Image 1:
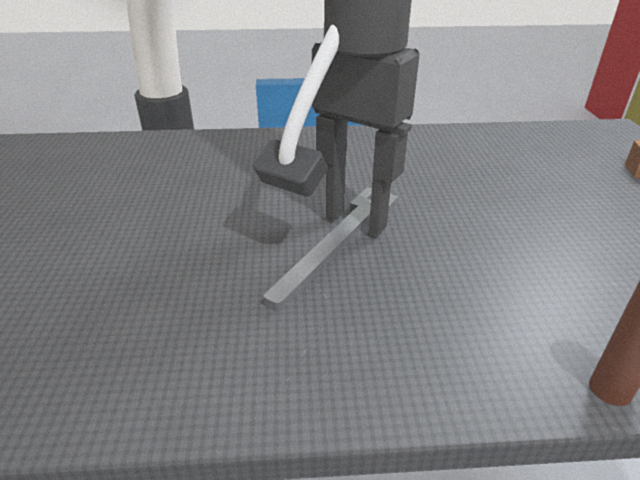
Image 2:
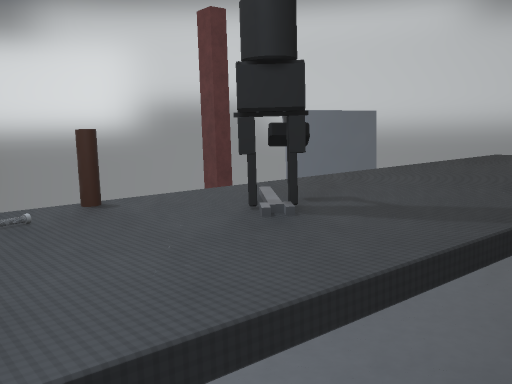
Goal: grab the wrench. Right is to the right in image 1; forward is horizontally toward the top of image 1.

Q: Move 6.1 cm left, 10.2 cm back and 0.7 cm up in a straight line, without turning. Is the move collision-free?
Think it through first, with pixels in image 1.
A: Path of the gripper's tip: (355, 222) to (296, 278)
Height above the table: 0.4 cm to 1.1 cm
Nothing is in the way.
Answer: Yes.
